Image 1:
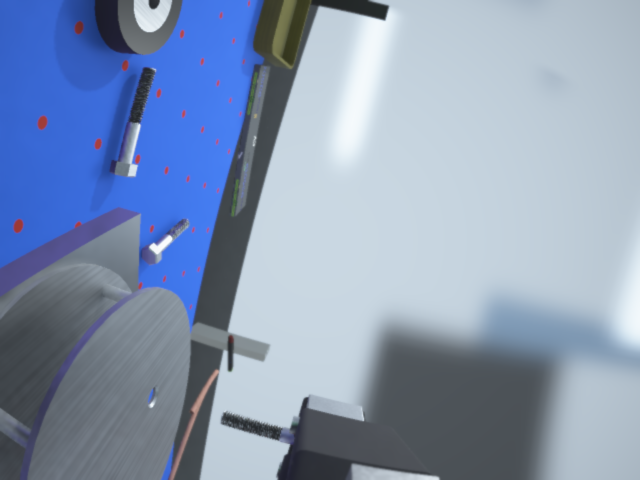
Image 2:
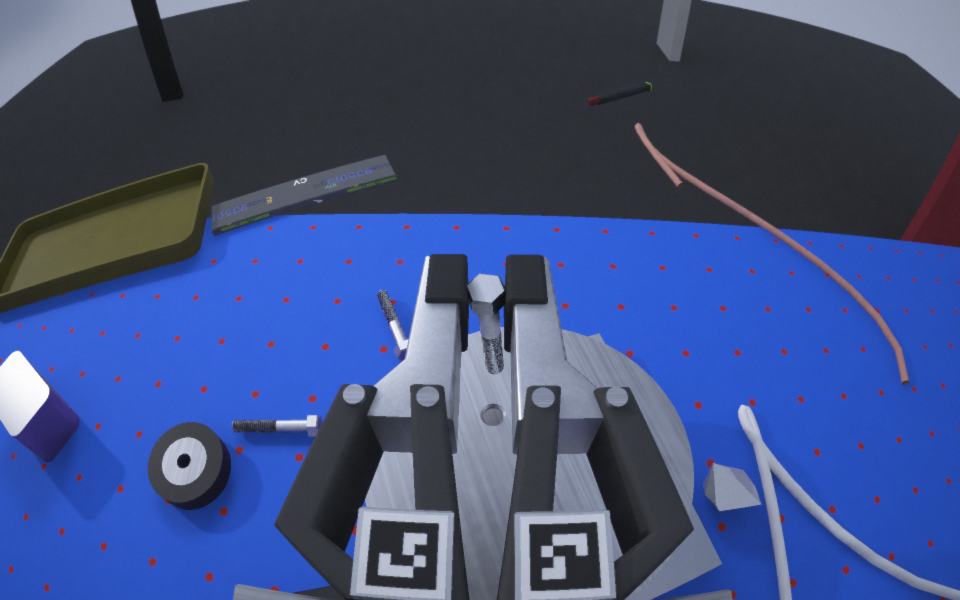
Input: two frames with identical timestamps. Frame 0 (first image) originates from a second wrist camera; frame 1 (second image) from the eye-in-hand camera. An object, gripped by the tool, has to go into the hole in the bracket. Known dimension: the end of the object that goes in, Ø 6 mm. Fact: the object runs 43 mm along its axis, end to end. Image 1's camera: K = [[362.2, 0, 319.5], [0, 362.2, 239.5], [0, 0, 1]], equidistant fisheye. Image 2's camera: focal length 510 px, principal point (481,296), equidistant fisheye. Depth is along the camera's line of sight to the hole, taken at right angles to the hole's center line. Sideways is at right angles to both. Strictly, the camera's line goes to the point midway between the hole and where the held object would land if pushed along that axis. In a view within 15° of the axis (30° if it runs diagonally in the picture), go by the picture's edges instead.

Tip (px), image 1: (223,417)
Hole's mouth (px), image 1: (153,396)
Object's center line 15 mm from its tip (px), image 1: (261,428)
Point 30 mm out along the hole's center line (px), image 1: (228,423)
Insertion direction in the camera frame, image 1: [-0.97, -0.25, 0.01]
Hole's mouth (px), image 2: (493,414)
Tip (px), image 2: (494,366)
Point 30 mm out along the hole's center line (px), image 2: (494,369)
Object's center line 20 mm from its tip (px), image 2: (491,334)
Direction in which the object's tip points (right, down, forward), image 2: [0.07, 0.57, 0.82]
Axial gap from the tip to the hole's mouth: 27.0 mm
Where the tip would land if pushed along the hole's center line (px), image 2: (493,407)
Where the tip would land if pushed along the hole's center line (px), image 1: (156,393)

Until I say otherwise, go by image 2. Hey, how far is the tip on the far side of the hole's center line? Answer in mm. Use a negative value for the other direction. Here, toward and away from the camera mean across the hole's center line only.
3.0

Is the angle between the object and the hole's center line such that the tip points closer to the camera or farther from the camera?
Farther

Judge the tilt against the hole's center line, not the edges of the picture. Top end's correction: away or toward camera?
away

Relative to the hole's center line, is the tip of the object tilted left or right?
Right

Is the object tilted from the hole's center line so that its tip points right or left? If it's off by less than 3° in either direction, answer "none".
Right
